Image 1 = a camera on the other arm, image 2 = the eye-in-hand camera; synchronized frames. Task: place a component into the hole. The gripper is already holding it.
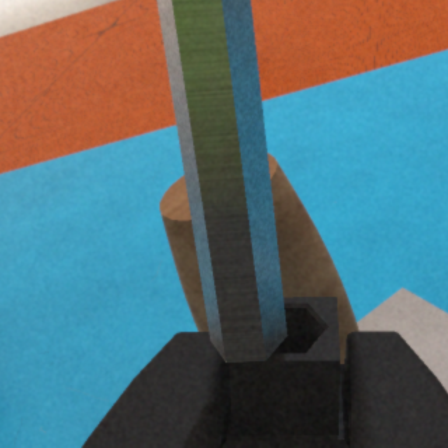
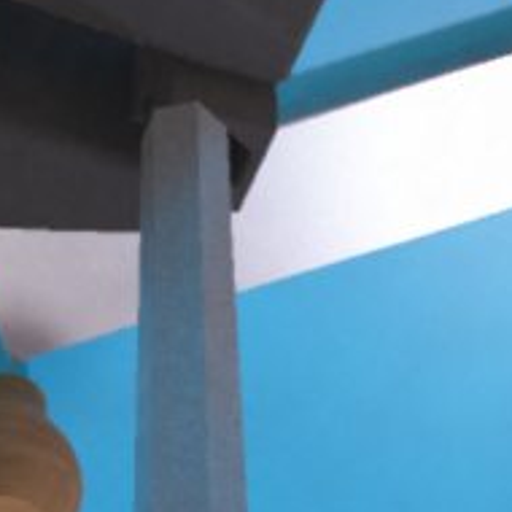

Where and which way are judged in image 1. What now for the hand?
Swing the component's tail end 4.6° to the right, pivoting on its tip. Move the component 5 mm to the right and 4 mm away from the viewer. Then guide it straight in.
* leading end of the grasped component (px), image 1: (249, 341)
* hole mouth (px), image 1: (286, 327)
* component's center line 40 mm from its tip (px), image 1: (208, 37)
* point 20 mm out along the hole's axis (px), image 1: (284, 195)
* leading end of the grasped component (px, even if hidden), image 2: (183, 131)
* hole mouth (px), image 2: (207, 161)
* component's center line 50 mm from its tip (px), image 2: (190, 495)
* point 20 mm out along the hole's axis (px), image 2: (202, 291)
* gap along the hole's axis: 1 mm
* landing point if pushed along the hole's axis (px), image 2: (184, 124)
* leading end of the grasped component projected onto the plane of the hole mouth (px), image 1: (249, 349)
